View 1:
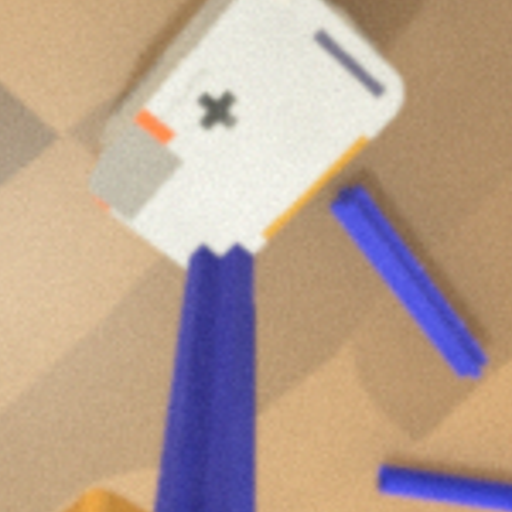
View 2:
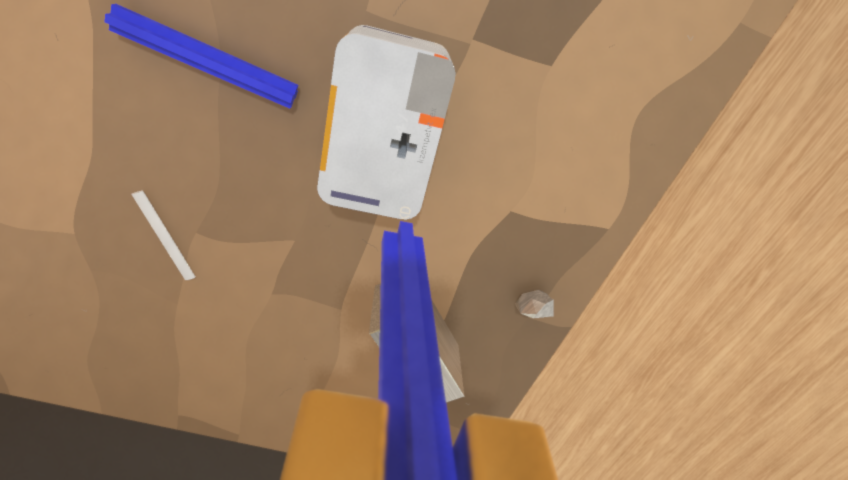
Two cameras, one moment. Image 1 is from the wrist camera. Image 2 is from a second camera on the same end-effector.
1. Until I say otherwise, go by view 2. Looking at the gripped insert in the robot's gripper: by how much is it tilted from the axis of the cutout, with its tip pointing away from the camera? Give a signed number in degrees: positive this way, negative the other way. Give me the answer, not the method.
1
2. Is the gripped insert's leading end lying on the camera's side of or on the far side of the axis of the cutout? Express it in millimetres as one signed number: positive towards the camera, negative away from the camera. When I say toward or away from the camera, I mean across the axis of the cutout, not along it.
0
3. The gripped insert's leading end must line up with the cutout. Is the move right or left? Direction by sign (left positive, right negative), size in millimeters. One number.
1
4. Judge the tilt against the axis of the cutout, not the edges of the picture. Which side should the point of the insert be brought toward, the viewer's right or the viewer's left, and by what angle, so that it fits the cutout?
The viewer's right, 3°
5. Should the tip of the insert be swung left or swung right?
It should be swung right.
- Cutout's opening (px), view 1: [217, 111]
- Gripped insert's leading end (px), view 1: [222, 269]
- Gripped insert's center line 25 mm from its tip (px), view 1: [216, 353]
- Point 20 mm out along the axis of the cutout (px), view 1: [219, 137]
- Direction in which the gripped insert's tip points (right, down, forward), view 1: [0.05, -0.50, 0.86]
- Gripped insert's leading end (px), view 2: [402, 239]
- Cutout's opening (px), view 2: [403, 145]
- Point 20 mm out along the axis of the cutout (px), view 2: [402, 160]
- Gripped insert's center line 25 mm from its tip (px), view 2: [404, 285]
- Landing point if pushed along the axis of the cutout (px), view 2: [406, 146]
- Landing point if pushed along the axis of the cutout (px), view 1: [213, 107]
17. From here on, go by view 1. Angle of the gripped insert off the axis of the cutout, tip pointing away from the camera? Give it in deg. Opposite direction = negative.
0
